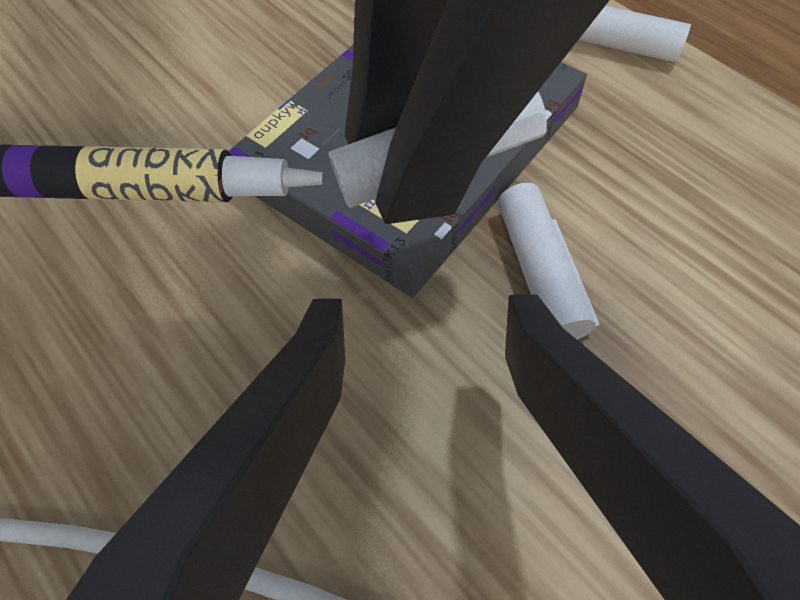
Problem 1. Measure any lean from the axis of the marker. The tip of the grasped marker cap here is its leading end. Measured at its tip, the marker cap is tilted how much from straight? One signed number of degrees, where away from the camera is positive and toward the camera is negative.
-12°
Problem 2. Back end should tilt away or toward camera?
toward
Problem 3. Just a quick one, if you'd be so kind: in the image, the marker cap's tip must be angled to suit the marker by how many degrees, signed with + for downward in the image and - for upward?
-21°
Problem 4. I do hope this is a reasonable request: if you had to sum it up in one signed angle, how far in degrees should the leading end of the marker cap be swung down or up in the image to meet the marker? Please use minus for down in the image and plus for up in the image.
+21°
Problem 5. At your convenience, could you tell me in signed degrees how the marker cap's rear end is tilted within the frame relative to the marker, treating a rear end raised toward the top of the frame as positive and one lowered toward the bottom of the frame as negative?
+21°
